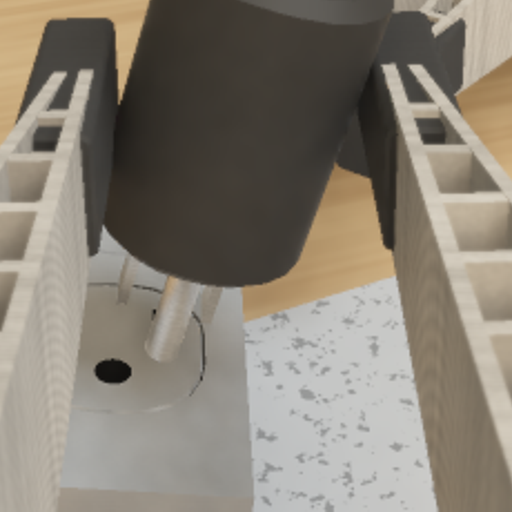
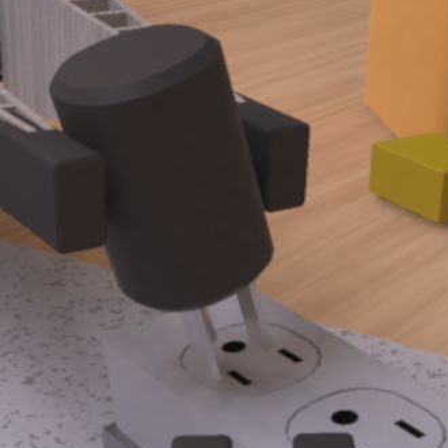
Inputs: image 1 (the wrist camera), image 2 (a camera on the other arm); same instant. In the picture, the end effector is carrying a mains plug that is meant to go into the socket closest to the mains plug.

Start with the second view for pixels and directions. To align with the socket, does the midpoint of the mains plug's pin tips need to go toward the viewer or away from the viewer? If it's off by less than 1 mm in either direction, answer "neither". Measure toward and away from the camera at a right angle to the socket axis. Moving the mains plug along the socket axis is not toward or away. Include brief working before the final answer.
The second view: leading end at (222, 351), socket at (250, 357)
The first view: leading end at (162, 324), socket at (115, 344)
Let g be the gap along the axis, d the offset away from the second view's camera, and s the offset to the right in the second view
s ≈ -5.6 mm
In the second view it looks 1.7 mm out along the axis: 0.86 g + 0.5 d + 0.01 s = 1.7
In the first view it looks 3.2 mm out along the axis: 0.77 g - 0.54 d + 0.33 s = 3.2
Solving: g = 4.1 mm, d = -3.5 mm
=> away
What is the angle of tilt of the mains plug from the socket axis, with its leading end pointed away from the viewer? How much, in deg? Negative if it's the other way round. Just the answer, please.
3
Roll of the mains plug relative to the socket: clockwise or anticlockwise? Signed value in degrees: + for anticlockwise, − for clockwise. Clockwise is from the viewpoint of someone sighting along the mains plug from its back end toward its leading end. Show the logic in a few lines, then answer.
Across its leading end, its midline runs from (193, 368) to (250, 334)
Matched to the socket, that would run from (193, 368) to (249, 334)
So it's rolled about 2° clockwise
=> -2
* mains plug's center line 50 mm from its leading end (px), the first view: (259, 30)
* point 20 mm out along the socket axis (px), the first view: (125, 228)
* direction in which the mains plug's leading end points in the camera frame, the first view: [-0.27, 0.87, 0.41]
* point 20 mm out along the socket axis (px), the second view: (242, 269)
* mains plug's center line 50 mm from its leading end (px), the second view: (151, 121)
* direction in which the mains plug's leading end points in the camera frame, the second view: [0.23, 0.79, 0.58]
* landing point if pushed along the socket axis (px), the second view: (223, 368)
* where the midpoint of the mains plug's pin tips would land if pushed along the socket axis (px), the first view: (160, 347)
